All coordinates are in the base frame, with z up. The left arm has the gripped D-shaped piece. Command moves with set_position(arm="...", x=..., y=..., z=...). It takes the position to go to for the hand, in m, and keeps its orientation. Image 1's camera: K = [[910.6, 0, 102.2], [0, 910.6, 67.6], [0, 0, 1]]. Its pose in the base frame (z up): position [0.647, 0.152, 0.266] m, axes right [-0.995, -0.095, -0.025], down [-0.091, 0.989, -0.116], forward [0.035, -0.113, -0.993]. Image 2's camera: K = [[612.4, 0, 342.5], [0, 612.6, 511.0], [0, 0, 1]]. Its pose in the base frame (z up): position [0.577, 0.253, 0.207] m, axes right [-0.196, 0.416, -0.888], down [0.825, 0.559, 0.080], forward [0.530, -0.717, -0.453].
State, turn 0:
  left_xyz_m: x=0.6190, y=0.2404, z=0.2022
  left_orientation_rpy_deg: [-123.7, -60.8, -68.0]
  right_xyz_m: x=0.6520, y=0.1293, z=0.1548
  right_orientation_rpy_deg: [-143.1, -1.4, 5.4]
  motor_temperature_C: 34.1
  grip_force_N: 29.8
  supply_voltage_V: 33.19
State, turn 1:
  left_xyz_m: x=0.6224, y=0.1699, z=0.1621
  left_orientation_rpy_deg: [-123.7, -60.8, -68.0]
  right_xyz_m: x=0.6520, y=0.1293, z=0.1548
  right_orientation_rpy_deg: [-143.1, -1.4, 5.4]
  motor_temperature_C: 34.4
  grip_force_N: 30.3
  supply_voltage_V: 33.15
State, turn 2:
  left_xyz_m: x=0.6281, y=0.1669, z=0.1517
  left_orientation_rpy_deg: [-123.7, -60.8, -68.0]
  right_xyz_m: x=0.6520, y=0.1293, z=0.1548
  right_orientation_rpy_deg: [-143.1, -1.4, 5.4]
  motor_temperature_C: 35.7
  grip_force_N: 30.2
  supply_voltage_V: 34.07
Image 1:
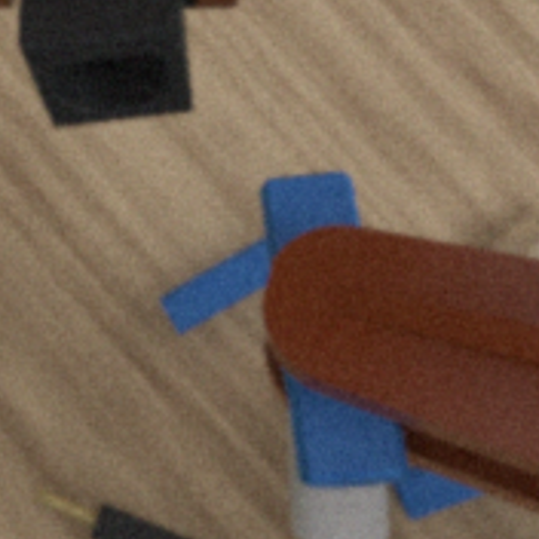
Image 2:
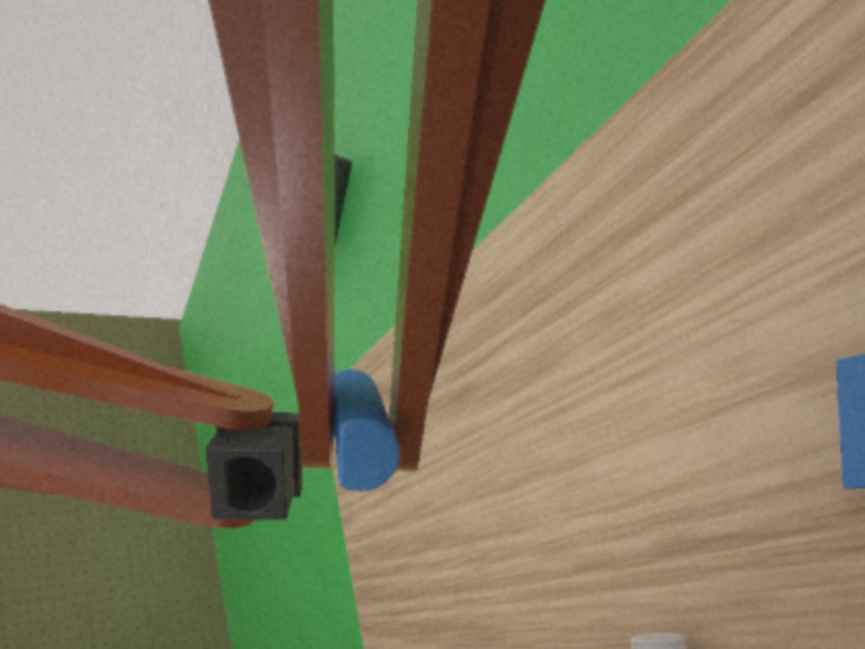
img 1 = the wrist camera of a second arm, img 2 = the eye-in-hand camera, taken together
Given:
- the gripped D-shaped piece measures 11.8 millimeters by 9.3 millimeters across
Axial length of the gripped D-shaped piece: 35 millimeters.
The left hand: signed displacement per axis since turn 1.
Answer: x=0.0057, y=-0.0030, z=-0.0104
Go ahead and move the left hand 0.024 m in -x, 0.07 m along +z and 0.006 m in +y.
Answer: set_position(arm="left", x=0.6041, y=0.1729, z=0.2217)
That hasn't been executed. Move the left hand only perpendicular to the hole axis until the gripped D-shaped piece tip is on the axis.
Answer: set_position(arm="left", x=0.6534, y=0.1608, z=0.1694)
